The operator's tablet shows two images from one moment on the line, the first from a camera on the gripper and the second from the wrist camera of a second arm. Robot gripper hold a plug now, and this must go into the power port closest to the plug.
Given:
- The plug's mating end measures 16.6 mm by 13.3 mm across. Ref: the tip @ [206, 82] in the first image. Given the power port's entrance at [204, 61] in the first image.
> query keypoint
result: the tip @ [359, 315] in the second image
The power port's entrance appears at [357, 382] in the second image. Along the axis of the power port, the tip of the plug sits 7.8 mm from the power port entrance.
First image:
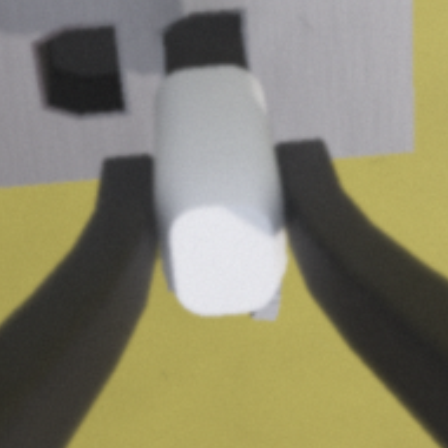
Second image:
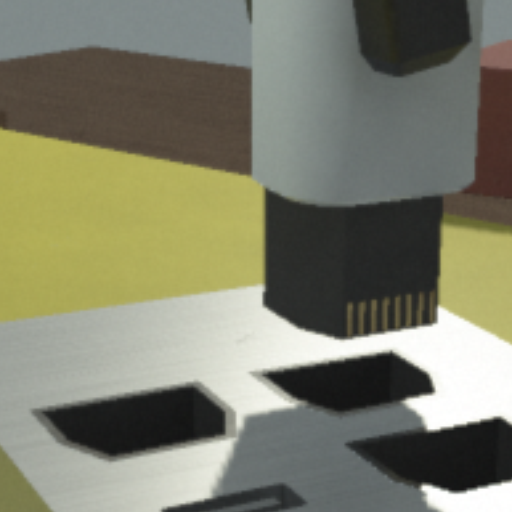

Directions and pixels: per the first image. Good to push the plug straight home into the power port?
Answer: Yes. It's lined up and straight, so push it straight in.

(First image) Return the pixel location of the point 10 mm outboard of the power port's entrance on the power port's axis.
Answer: [207, 89]

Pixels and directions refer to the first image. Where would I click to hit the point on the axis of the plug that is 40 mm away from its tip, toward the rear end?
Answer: [220, 227]

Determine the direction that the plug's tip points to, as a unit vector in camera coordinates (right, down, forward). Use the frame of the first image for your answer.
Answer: [0.00, -0.39, 0.92]

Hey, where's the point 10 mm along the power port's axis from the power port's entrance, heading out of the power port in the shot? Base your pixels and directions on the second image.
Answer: [359, 295]

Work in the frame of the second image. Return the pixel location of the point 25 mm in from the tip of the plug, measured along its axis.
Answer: [365, 85]

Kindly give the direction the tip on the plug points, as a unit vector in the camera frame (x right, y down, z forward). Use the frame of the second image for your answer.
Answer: [-0.02, 0.94, 0.33]

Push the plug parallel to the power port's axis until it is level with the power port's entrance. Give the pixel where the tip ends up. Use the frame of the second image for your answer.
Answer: [357, 382]

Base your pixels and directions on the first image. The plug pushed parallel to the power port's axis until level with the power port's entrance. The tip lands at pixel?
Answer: [204, 61]
